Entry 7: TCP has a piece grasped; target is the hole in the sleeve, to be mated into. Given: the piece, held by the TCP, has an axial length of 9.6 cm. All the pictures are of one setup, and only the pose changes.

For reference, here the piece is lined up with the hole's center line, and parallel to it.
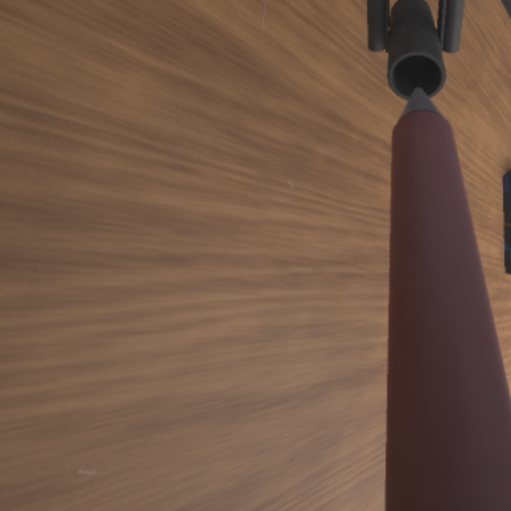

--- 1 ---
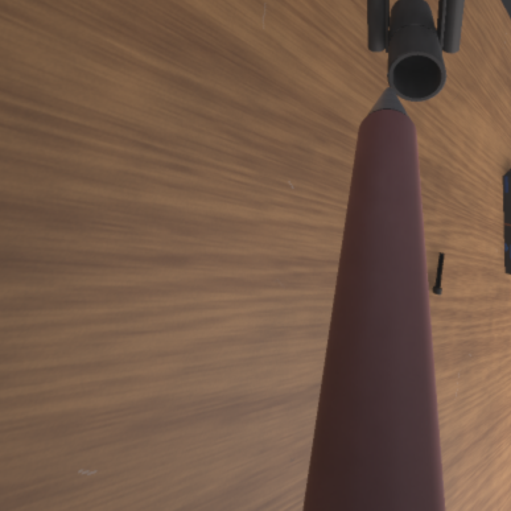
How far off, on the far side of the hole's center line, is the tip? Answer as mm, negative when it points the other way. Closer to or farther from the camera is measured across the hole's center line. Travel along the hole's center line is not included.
2.0
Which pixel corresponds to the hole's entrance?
(416, 77)
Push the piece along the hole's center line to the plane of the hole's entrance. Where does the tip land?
(389, 84)

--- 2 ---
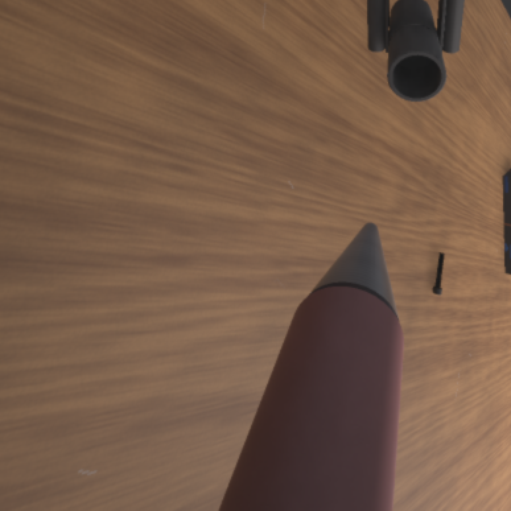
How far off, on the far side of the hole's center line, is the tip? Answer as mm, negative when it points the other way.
0.9
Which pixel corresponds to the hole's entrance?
(416, 77)
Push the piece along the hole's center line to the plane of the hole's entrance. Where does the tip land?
(381, 80)

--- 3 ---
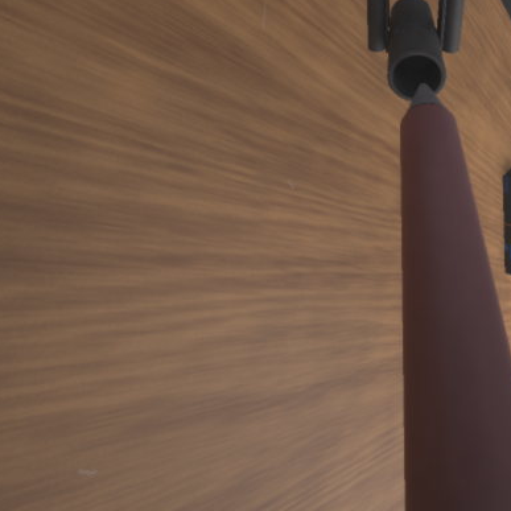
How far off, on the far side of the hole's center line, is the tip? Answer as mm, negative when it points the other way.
2.7
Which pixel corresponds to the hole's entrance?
(416, 77)
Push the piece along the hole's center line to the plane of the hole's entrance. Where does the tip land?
(423, 85)
